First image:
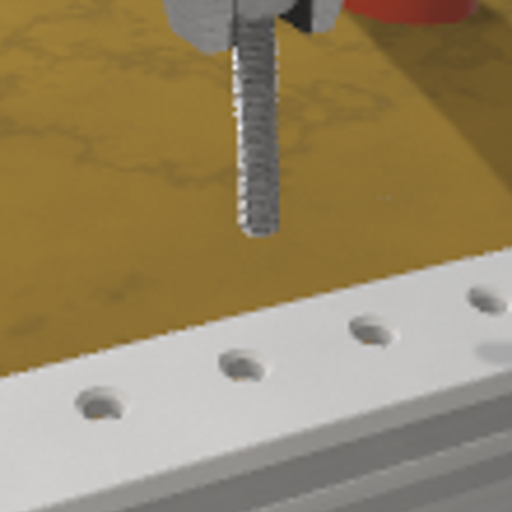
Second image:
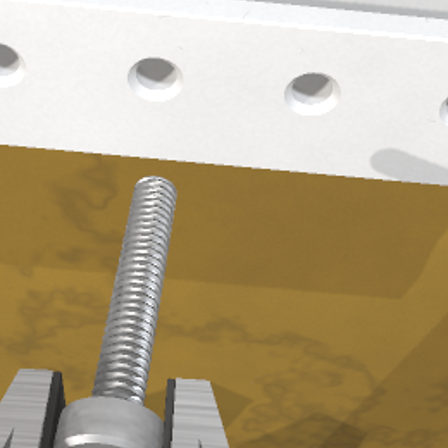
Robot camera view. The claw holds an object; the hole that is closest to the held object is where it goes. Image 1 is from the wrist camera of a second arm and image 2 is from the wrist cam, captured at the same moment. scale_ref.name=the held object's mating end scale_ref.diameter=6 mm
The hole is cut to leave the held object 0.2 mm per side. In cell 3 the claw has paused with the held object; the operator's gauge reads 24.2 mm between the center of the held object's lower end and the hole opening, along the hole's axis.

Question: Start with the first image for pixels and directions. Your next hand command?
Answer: Swing the object's rear end 4 degrees right, pivoting on its leading end. Shift the object 1 mm left and 2 mm to the near side. Then guide it straight in.
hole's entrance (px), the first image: (245,365)
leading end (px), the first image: (259,227)
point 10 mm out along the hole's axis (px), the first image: (249,313)
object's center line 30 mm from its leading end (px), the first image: (254,41)
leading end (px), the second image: (155,190)
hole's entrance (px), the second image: (155,79)
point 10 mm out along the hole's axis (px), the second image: (150,124)
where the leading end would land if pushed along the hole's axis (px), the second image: (167,74)
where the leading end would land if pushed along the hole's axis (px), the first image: (250,357)

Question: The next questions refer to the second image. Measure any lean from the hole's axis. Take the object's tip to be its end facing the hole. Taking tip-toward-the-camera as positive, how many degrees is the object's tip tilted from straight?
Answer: -3 degrees

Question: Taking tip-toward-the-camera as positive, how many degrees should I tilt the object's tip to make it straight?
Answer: 3 degrees

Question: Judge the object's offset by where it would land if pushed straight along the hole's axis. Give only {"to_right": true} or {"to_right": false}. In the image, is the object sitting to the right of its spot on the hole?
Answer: {"to_right": true}

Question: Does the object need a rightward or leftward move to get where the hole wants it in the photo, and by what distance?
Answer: Leftward, 2 mm
